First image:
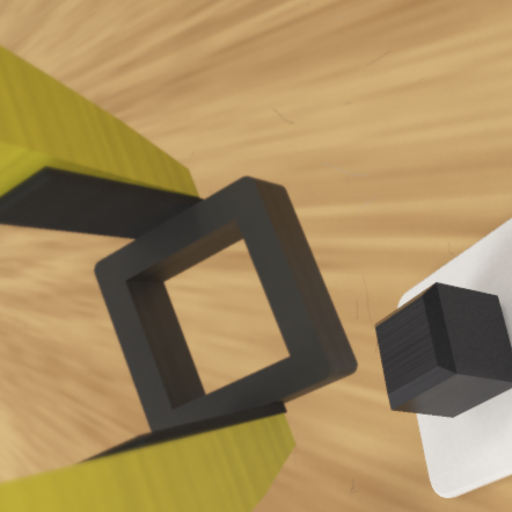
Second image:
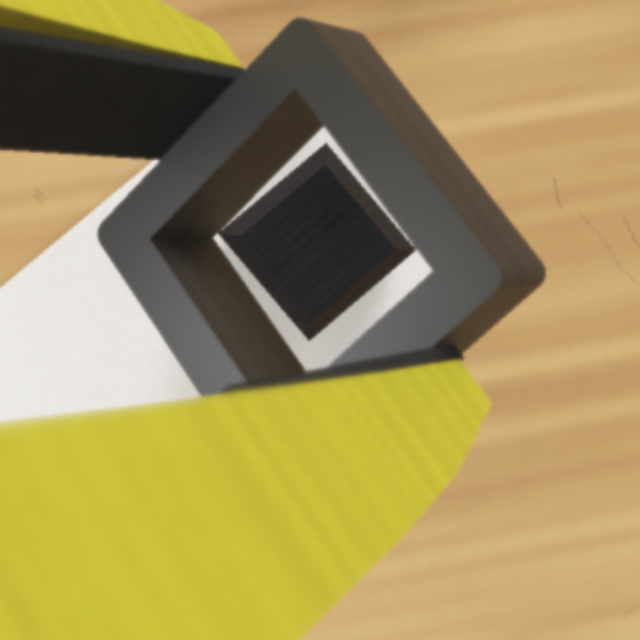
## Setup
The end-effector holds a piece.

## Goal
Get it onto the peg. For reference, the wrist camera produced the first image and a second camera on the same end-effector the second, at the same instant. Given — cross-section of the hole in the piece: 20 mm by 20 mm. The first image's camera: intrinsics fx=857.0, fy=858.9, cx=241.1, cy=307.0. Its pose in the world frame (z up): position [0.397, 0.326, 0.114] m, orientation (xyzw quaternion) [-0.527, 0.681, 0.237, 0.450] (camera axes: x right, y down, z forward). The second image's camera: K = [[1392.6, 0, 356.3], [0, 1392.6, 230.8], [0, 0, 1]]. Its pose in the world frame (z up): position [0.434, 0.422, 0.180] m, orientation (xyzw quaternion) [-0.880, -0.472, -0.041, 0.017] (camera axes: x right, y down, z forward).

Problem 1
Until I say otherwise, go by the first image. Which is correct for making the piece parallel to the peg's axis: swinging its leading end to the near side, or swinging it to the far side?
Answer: near side

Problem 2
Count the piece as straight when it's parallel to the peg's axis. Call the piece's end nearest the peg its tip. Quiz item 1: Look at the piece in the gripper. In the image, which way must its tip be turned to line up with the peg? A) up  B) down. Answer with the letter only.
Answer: B
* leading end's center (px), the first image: (238, 315)
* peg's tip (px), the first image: (404, 345)
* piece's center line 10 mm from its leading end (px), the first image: (203, 316)
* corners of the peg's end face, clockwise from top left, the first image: (374, 327), (422, 295), (437, 366), (387, 394)
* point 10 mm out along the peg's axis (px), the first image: (356, 337)
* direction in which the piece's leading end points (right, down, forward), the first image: [0.48, -0.01, 0.88]
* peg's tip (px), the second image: (318, 242)
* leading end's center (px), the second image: (340, 251)
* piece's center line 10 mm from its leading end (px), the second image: (284, 253)
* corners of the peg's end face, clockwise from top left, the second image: (240, 235), (325, 164), (395, 248), (312, 319)
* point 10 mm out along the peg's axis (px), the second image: (324, 243)
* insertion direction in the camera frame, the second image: [-0.09, -0.01, 1.00]
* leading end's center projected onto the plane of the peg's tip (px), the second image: (319, 245)
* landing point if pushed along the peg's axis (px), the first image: (404, 343)
